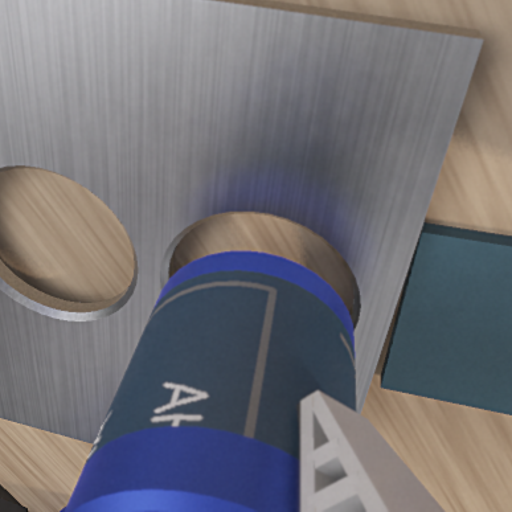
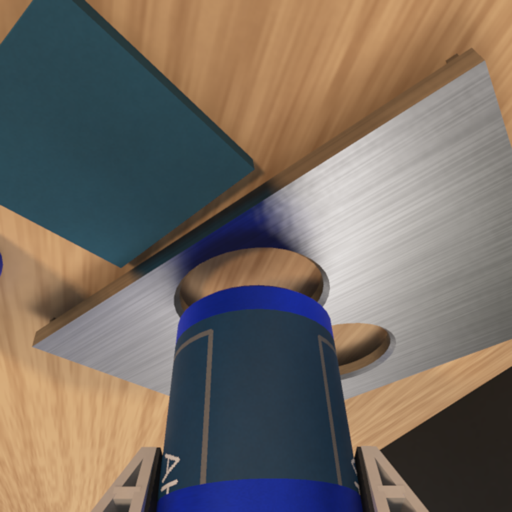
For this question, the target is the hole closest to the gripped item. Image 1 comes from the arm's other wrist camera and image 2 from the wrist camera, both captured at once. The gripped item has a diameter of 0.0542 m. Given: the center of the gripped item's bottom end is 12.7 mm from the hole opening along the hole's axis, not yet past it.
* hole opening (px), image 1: (256, 296)
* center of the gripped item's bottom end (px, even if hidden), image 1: (252, 329)
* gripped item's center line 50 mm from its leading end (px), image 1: (218, 498)
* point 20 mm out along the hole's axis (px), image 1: (242, 347)
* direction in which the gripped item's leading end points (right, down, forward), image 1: [0.18, -0.47, 0.86]
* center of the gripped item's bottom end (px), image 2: (254, 327)
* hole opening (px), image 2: (253, 300)
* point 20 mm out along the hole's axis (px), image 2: (258, 347)
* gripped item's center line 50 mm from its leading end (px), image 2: (258, 481)
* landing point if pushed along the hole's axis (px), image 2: (251, 298)
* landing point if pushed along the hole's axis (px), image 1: (261, 298)
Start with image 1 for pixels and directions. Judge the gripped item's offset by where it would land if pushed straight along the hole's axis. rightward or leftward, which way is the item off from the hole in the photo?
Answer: rightward
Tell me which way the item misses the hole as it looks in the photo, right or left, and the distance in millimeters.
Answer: Right, 1.4 millimeters
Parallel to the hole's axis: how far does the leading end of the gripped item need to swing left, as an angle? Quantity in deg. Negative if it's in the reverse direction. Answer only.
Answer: -3
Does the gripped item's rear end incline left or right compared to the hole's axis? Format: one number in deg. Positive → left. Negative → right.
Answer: -3
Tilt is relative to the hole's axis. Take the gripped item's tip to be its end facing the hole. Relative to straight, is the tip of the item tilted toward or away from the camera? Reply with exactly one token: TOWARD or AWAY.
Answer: AWAY
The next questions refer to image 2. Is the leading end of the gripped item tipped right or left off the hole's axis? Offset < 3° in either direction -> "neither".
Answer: right
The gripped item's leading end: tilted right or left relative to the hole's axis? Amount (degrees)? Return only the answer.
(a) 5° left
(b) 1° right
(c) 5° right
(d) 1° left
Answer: c
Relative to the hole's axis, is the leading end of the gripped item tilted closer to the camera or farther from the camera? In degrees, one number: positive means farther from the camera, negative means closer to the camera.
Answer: 1
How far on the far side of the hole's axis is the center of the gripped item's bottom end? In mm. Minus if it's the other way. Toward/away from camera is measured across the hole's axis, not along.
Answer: -1.3
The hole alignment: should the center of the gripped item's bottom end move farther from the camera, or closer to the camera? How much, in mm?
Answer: farther, 1.3 mm
